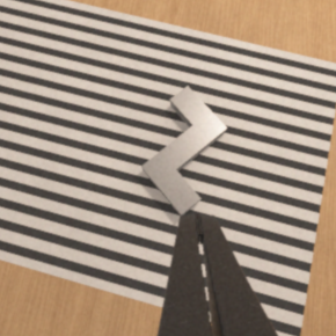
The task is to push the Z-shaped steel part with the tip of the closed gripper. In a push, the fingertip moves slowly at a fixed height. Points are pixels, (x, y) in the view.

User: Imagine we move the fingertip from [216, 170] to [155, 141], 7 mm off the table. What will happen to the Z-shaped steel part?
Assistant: It slides, and turns clockwise by about 35° (seen from above).
